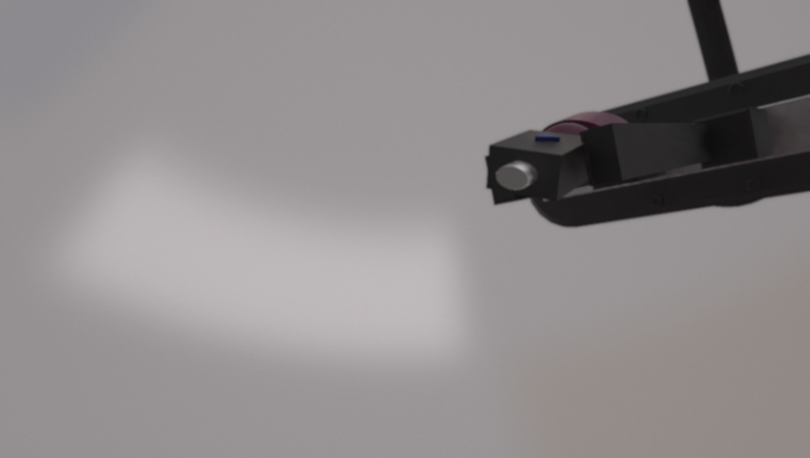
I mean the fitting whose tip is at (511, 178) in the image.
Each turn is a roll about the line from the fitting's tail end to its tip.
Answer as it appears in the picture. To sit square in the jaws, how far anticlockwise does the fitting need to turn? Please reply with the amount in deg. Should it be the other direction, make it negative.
21.2
